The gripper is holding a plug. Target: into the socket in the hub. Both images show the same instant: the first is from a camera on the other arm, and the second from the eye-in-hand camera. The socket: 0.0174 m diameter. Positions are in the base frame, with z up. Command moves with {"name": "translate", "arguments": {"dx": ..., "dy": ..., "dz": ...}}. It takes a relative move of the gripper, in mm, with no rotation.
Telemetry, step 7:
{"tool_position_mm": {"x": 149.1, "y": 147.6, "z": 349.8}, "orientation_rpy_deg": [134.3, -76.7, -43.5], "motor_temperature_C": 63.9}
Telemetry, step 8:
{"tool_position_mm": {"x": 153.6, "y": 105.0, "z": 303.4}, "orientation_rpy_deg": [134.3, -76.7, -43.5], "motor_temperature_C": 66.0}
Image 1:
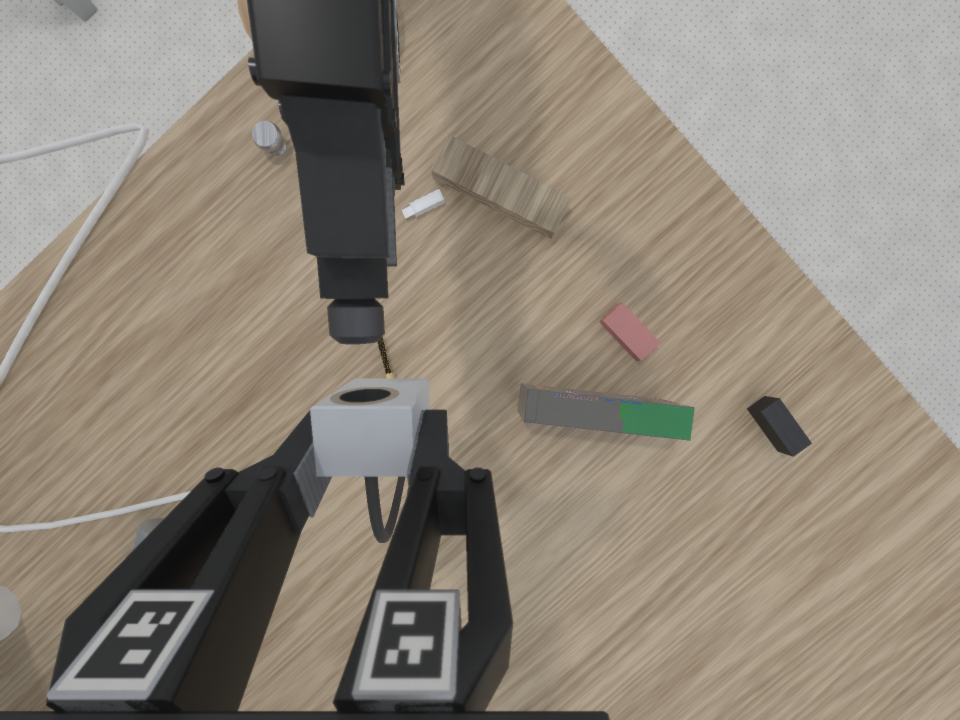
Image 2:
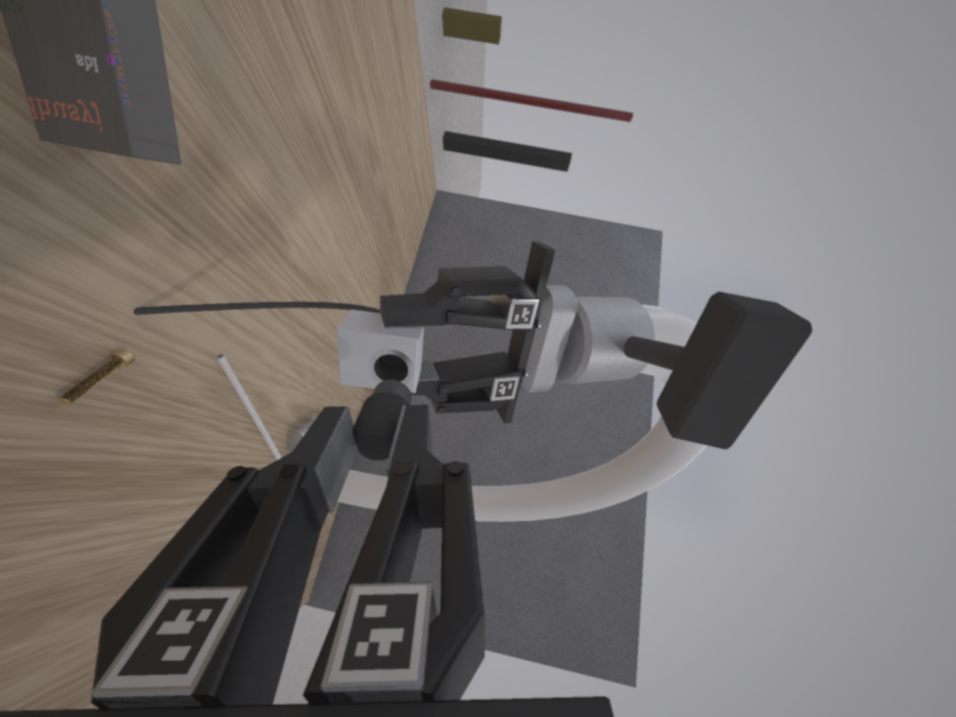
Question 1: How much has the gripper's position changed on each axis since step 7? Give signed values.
{"x": 4.5, "y": -42.6, "z": -46.4}

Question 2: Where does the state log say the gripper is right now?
{"x": 153.6, "y": 105.0, "z": 303.4}
